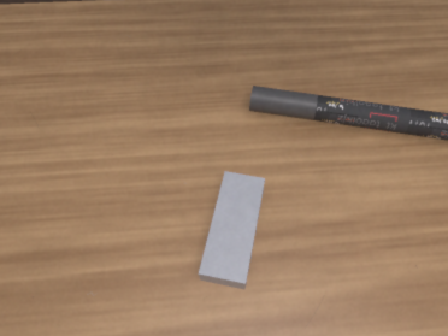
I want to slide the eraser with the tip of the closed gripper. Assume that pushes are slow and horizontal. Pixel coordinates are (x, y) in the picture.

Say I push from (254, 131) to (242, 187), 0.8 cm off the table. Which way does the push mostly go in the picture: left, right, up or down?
down

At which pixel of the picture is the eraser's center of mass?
(234, 226)

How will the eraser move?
It slides along with almost no turn.
